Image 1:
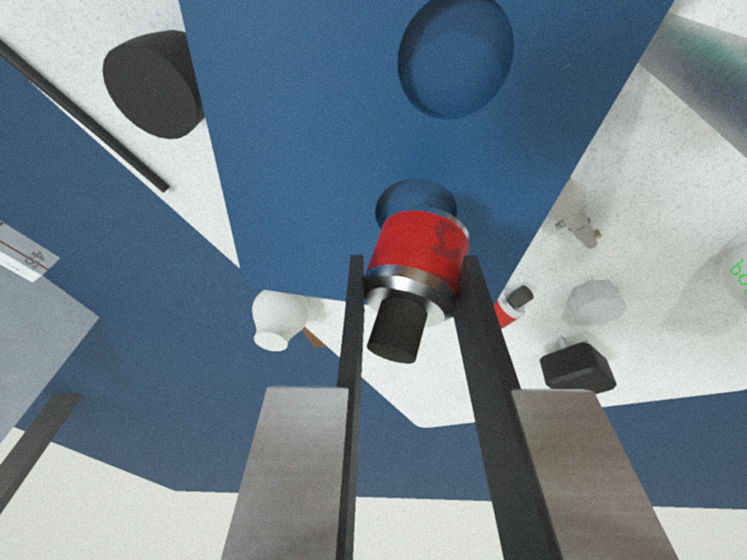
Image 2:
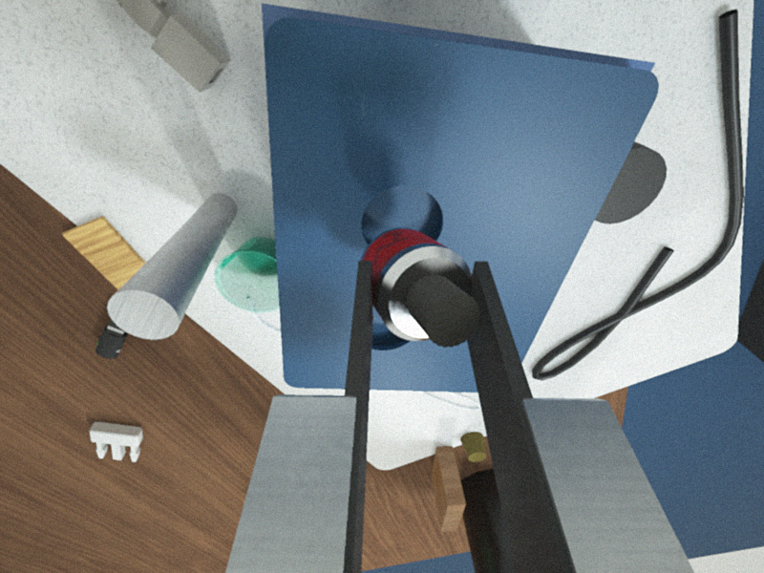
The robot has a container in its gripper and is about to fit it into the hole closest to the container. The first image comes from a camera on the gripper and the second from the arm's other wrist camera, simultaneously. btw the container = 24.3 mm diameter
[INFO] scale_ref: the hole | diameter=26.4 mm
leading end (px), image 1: (427, 230)
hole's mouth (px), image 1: (415, 214)
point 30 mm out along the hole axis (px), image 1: (414, 282)
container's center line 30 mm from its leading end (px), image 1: (398, 325)
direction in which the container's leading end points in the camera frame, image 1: [0.30, -0.84, 0.45]
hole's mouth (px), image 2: (402, 225)
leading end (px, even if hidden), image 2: (397, 266)
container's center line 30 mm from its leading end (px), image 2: (438, 307)
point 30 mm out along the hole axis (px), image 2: (415, 278)
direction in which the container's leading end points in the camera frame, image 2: [-0.27, -0.35, 0.90]
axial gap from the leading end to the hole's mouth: 15.1 mm
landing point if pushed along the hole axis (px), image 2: (392, 241)
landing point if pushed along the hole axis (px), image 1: (426, 199)
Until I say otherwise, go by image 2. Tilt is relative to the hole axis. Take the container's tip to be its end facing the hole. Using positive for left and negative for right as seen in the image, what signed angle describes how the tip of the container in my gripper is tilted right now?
15.0°
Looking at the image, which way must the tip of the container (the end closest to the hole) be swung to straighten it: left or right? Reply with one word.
right
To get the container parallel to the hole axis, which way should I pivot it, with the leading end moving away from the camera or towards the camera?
towards
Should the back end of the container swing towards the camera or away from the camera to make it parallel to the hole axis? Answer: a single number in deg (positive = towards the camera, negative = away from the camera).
-12.1
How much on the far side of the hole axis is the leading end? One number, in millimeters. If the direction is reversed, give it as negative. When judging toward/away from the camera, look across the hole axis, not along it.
+5.2
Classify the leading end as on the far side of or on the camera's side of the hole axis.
far side
